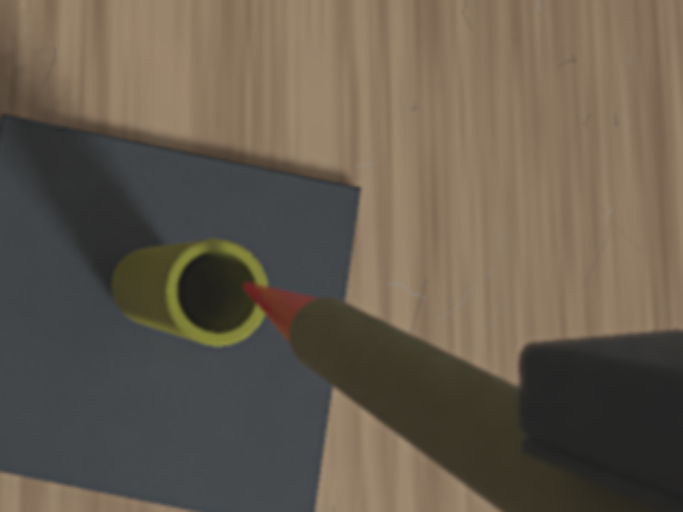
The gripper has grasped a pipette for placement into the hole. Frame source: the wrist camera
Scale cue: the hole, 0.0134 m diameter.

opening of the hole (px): (217, 291)
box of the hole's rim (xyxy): [176, 250, 257, 333]
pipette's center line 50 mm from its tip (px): (379, 366)
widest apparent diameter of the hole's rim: 84 px
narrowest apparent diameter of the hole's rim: 80 px
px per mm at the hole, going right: 6.1
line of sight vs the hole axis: 14°
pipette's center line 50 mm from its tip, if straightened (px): (379, 294)
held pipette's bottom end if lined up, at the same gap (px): (221, 292)
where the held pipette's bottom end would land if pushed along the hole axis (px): (243, 286)
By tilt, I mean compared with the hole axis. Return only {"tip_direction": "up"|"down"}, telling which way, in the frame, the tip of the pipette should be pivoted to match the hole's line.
{"tip_direction": "down"}
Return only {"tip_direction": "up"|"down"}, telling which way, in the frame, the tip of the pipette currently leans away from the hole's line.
{"tip_direction": "up"}
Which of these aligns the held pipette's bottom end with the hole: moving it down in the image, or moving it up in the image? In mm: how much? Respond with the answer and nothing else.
down, 0.8 mm
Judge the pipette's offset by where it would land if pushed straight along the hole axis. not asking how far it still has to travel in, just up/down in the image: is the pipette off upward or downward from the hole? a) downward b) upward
b
